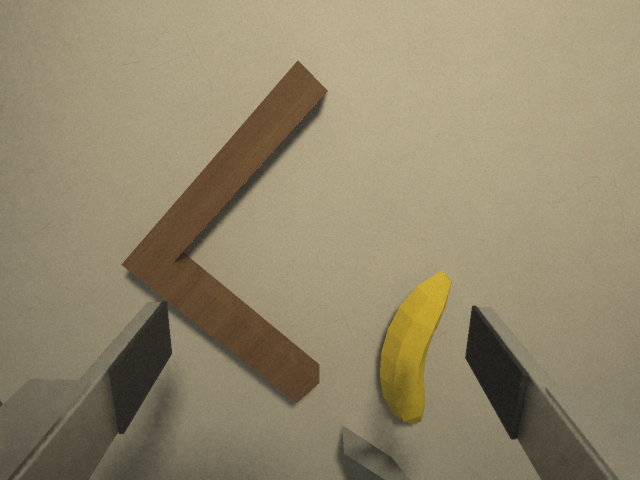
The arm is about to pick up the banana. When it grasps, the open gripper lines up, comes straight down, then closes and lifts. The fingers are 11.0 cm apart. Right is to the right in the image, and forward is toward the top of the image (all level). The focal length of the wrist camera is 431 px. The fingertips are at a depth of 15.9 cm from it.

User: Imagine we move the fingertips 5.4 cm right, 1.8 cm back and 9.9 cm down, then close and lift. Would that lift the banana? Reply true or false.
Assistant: false

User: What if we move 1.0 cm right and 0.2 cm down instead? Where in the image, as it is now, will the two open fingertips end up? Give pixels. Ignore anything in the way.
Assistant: (197, 325) and (492, 329)

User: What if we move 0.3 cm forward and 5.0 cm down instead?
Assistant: (204, 269) and (435, 272)
